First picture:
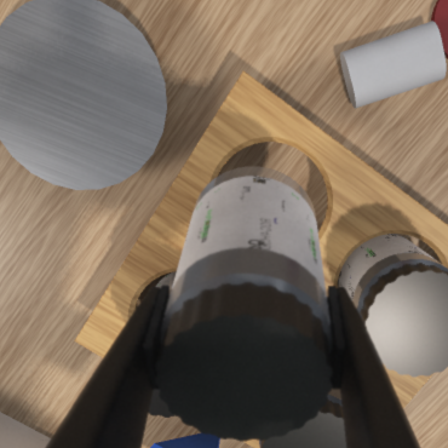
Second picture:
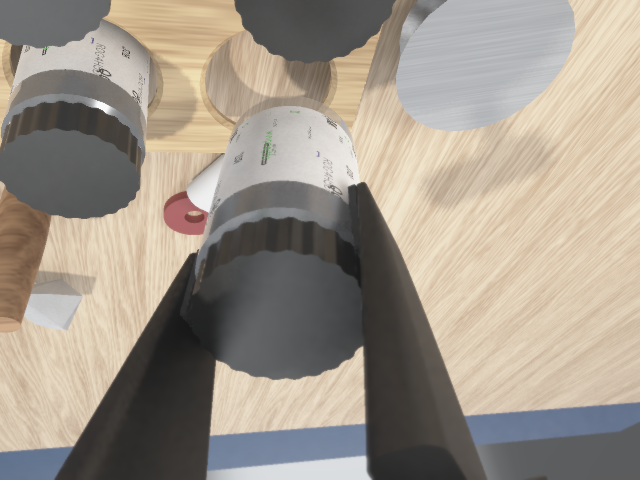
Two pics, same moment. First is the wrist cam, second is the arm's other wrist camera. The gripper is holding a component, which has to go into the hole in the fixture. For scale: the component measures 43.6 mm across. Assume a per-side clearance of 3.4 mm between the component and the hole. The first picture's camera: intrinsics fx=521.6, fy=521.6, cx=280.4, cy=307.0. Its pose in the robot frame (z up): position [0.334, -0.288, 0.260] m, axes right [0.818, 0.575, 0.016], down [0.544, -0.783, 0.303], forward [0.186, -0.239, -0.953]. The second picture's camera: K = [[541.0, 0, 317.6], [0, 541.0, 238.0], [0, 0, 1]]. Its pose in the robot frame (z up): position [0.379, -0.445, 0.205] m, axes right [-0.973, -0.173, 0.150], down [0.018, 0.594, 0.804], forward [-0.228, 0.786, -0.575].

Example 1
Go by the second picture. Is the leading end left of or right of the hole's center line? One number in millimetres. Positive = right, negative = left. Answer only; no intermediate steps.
4.1

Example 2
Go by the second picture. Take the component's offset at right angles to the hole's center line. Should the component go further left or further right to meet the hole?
left

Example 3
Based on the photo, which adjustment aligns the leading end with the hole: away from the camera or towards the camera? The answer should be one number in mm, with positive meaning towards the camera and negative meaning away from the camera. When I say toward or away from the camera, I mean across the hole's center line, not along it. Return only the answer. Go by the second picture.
-4.2

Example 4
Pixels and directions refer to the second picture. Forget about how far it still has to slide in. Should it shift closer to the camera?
No

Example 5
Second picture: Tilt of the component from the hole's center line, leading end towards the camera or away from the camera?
Away

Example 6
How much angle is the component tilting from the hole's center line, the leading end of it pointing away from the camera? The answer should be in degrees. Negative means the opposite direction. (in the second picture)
18.2

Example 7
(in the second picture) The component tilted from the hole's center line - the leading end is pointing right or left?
Right

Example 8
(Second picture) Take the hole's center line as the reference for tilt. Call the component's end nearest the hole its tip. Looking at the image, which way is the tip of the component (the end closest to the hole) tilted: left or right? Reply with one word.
right
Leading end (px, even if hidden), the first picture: (254, 222)
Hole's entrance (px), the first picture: (270, 202)
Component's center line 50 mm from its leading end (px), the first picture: (249, 306)
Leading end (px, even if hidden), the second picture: (291, 153)
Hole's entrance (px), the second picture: (269, 87)
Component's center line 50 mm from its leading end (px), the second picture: (286, 241)
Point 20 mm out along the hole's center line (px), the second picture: (275, 122)
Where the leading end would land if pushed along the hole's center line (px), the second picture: (278, 77)
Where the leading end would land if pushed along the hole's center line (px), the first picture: (257, 208)

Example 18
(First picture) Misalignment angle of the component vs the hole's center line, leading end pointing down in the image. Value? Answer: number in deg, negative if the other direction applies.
-19.3

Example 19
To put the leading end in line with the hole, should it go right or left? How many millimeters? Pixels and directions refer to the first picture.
Right, 5.3 mm
